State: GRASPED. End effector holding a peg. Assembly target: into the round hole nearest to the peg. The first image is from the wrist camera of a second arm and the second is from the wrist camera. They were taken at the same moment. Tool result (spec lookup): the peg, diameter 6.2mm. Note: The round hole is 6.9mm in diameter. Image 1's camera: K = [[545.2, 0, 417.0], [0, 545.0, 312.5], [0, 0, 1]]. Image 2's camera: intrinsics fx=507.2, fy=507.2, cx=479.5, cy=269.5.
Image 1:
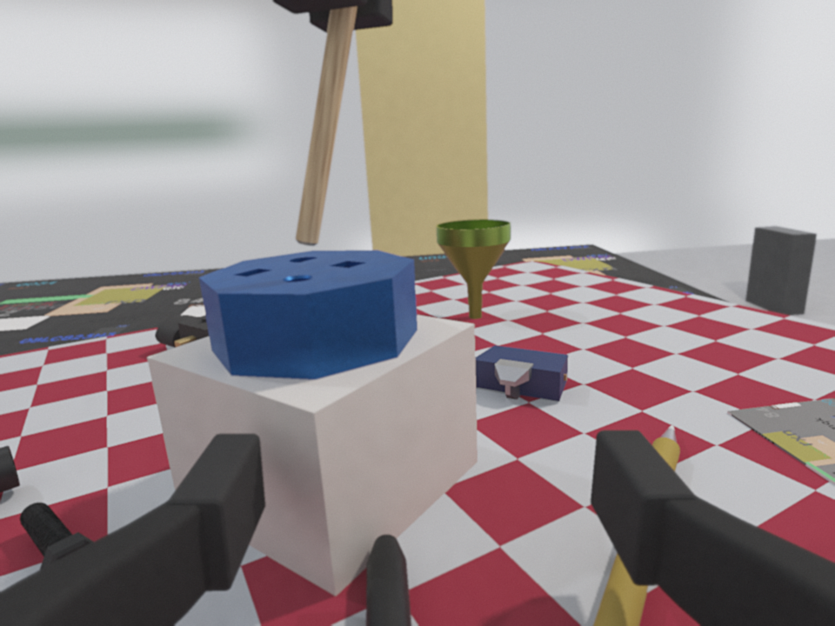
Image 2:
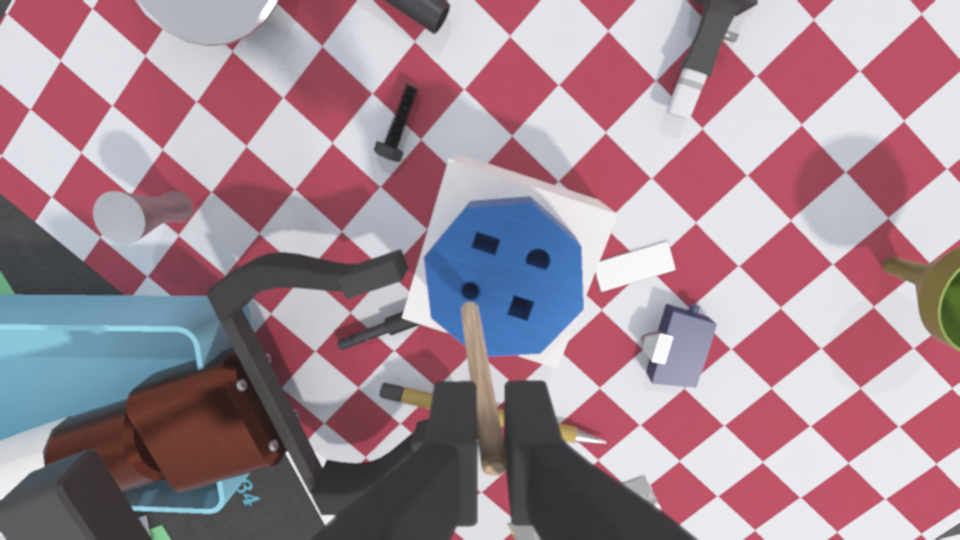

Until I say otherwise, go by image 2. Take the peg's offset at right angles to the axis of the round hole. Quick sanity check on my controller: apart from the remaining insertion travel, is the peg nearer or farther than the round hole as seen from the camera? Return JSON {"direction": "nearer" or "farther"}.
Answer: {"direction": "farther"}
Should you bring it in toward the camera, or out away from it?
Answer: In toward the camera
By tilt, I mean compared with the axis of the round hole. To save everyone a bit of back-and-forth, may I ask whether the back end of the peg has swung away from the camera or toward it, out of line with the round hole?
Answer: Away
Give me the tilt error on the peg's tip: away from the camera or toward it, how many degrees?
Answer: Toward the camera, 9°
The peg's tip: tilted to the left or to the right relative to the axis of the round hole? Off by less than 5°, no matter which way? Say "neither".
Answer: Left
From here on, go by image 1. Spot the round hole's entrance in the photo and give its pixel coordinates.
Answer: [297, 278]
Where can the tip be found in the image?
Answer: [306, 244]
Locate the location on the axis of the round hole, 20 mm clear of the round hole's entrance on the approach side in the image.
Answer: [289, 204]
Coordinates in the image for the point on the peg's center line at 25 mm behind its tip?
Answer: [321, 149]
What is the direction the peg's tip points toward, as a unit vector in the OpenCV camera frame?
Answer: [-0.20, 0.96, 0.19]
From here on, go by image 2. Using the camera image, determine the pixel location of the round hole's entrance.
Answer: [470, 291]
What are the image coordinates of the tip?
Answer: [469, 308]
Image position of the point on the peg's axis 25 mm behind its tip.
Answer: [475, 348]
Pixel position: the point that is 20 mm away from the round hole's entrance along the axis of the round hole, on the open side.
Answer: [464, 308]
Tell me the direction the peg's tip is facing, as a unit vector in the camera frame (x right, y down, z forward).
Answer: [-0.10, -0.44, 0.89]
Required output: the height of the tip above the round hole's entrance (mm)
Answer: 9.2 mm
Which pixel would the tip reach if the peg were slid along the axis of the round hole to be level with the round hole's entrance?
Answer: [471, 300]
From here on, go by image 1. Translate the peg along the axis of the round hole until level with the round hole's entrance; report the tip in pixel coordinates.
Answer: [310, 278]
